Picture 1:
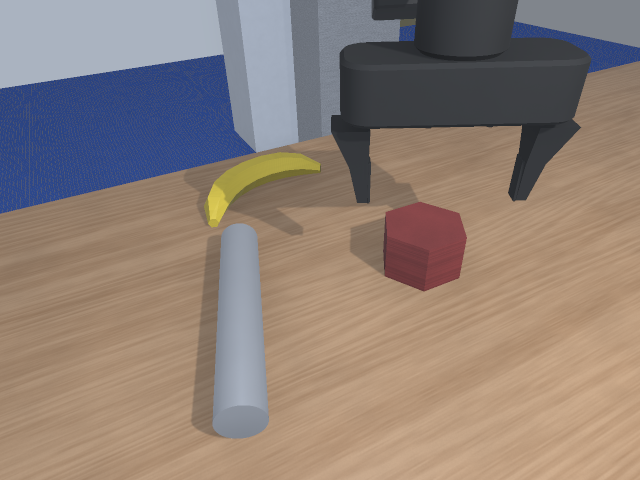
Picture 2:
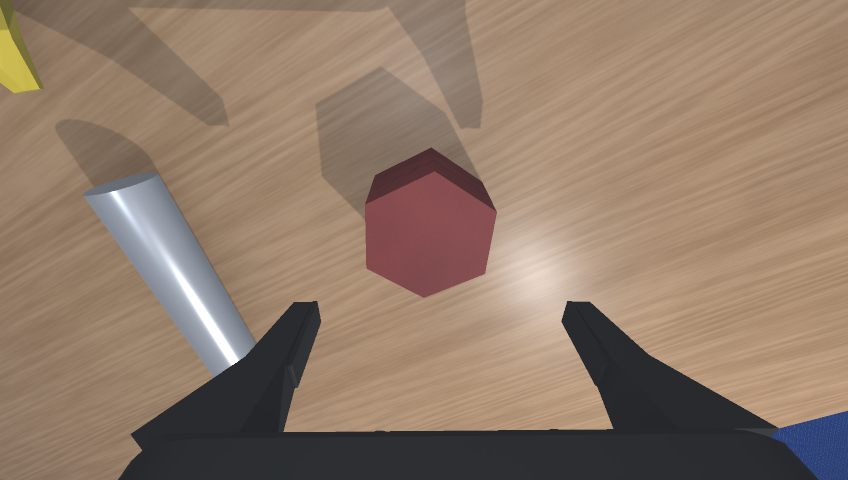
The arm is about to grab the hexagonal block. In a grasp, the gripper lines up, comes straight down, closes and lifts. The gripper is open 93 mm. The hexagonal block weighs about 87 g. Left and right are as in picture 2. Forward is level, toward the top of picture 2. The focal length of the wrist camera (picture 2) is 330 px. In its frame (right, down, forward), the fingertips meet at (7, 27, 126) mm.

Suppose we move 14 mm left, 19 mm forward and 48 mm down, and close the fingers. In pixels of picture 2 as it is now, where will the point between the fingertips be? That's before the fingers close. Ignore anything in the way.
(407, 213)

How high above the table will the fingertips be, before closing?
18 mm

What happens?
It's held firmly, and lifts cleanly.

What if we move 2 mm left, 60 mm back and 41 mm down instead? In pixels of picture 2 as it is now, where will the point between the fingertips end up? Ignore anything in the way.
(431, 342)

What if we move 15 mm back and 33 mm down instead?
(437, 287)
